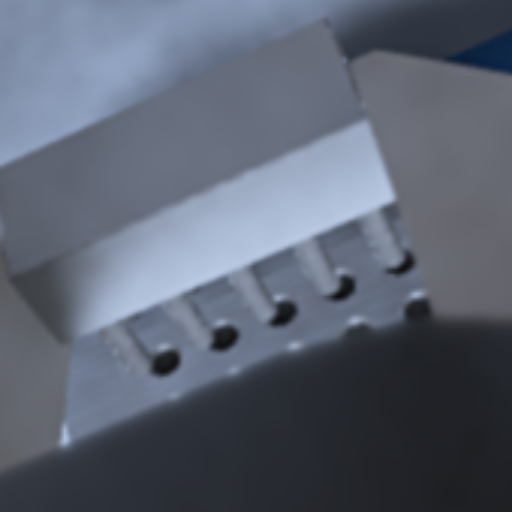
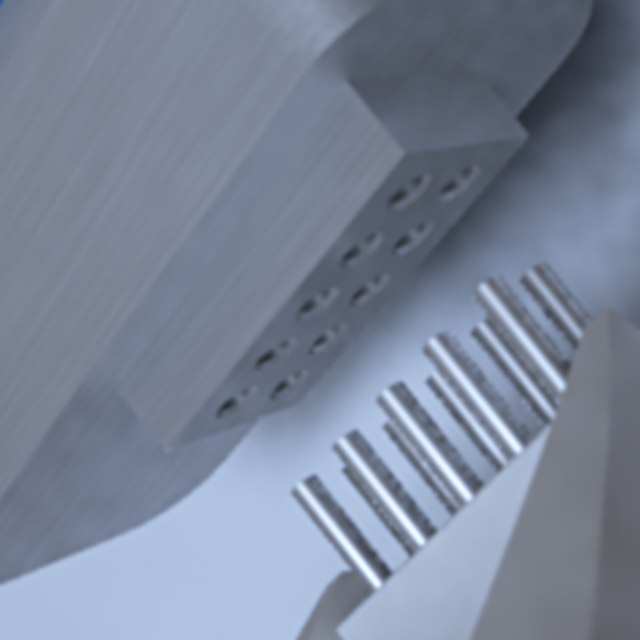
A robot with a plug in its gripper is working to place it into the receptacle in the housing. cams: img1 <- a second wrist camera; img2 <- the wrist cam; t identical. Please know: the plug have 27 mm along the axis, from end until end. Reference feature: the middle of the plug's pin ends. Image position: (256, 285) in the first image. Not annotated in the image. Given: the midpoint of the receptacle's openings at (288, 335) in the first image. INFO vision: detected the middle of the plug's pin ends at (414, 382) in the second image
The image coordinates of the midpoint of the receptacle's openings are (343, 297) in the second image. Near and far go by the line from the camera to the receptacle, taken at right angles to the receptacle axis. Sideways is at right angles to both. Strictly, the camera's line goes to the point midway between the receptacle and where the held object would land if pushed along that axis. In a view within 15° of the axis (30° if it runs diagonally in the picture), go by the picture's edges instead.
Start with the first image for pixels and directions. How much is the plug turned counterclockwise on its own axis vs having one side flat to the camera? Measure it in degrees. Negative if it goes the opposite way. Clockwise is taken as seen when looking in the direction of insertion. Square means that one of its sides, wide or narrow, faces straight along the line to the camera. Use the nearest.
-11
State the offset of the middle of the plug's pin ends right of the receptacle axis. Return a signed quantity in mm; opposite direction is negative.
-0.1
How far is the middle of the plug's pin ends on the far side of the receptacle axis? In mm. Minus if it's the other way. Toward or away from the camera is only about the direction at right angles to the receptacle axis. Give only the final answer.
+0.1
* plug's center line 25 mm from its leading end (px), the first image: (175, 156)
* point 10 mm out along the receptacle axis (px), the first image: (260, 290)
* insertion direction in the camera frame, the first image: [0.40, 0.60, 0.69]
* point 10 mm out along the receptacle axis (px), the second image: (407, 376)
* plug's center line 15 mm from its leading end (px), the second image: (508, 501)
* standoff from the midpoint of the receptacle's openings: 10.9 mm
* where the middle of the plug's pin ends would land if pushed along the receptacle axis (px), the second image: (345, 296)
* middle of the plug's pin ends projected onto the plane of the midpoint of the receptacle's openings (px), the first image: (287, 334)
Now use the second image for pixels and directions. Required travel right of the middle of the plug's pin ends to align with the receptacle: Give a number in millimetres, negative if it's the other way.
-0.2
